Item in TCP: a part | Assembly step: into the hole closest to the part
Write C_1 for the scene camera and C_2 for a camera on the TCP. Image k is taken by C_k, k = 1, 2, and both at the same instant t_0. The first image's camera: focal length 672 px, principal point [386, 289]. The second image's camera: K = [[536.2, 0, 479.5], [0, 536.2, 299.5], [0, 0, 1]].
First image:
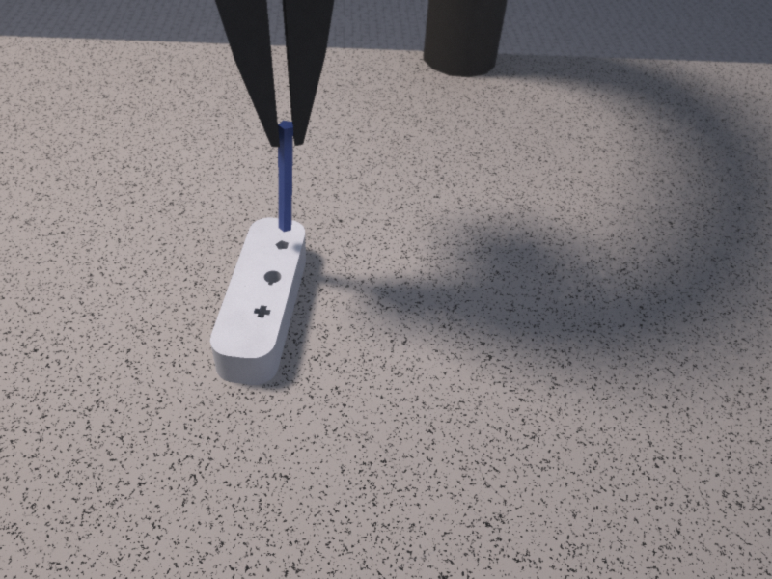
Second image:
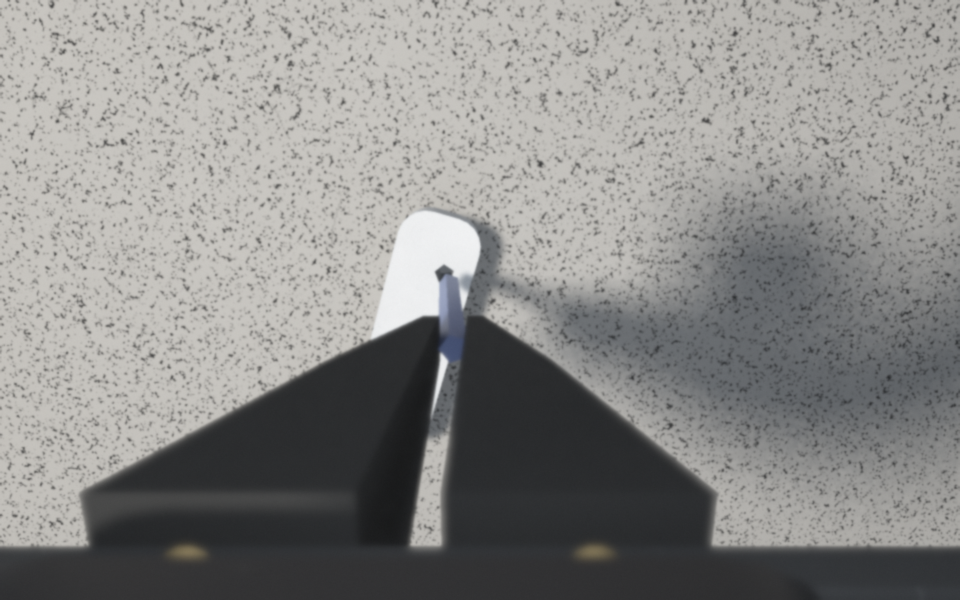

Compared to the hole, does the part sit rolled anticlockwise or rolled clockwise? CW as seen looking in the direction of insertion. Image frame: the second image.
Anticlockwise

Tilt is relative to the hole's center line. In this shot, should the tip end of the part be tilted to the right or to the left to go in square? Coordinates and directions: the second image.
It should be tilted to the right.

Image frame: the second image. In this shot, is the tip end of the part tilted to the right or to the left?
It's tilted to the left.

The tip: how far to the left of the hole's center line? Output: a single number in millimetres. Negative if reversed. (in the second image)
-2.6

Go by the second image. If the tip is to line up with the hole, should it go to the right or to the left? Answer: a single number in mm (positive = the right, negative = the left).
-2.6

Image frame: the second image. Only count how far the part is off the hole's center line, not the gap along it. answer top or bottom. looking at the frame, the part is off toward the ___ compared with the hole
bottom

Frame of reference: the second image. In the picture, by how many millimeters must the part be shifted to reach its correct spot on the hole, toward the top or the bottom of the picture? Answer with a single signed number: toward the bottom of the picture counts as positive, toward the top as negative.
-0.8 mm

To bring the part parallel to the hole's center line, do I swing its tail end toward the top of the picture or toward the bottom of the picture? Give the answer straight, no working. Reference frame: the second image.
Up

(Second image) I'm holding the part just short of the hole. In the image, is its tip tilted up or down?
Up
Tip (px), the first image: [285, 227]
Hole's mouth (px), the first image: [282, 245]
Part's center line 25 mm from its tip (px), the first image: [285, 195]
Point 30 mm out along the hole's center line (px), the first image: [279, 207]
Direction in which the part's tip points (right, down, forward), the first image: [-0.12, 0.66, 0.74]
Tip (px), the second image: [449, 283]
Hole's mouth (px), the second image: [444, 274]
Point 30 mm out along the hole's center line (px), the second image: [441, 289]
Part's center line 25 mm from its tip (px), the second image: [450, 300]
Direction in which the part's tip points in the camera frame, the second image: [-0.07, -0.27, 0.96]
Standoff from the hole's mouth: 14.9 mm
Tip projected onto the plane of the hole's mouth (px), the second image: [450, 276]
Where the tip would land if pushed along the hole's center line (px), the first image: [286, 245]
